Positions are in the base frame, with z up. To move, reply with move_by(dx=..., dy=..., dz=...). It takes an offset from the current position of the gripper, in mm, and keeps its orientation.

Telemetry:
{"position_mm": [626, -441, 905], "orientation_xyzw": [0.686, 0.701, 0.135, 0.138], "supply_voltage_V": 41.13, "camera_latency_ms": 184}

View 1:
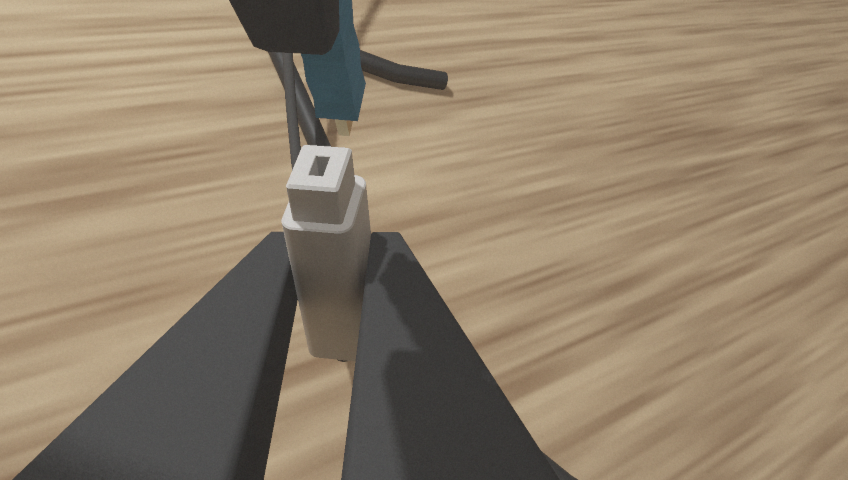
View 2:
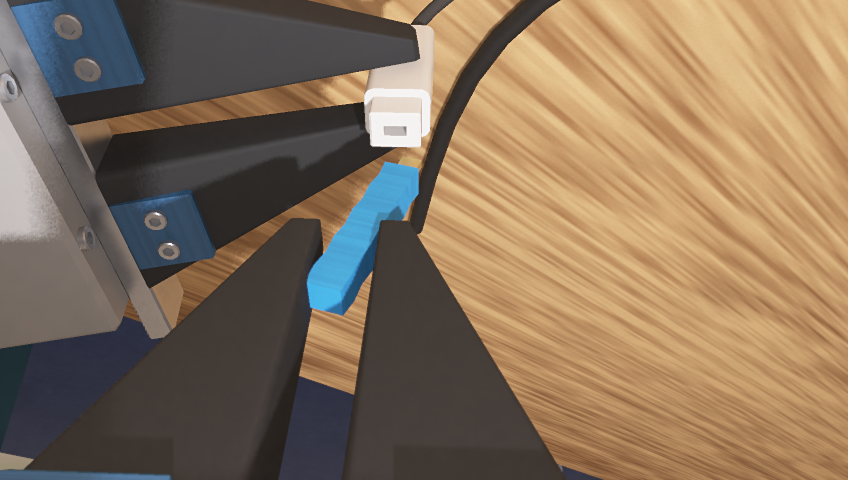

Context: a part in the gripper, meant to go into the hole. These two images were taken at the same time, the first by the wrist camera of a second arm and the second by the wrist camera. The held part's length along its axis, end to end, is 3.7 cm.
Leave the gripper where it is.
move_by(dx=0, dy=0, dz=0)
